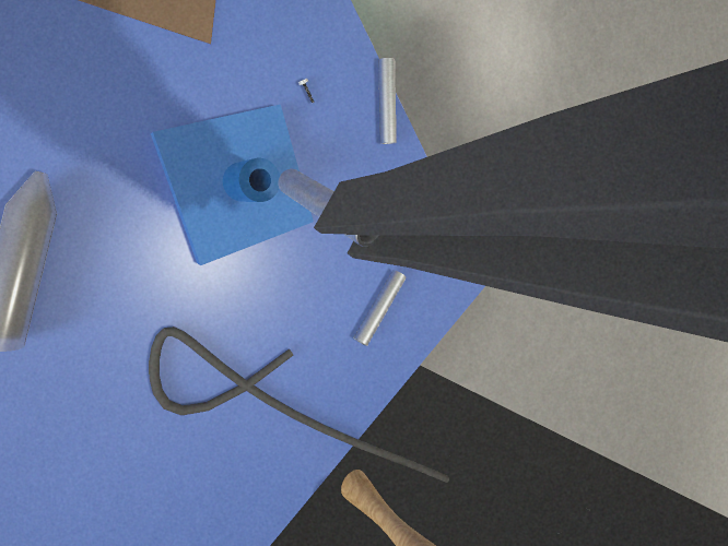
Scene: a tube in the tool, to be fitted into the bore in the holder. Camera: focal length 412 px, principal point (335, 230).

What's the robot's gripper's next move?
Swing the tube's tail end 18.8° up in the image, pivoting on its tip. Shift the tube 2 mm up in the image and 2 mm away from the camera. Then guide it straight in.
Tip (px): (290, 181)
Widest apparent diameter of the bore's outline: 23 px
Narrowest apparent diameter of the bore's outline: 22 px
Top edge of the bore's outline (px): (259, 168)
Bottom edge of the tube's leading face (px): (289, 193)
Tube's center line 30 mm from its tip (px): (322, 201)
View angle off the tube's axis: 32.7°
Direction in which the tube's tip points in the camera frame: [-0.55, -0.38, 0.75]
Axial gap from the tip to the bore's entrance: 43 mm
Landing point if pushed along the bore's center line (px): (258, 183)
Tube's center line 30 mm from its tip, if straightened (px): (320, 179)
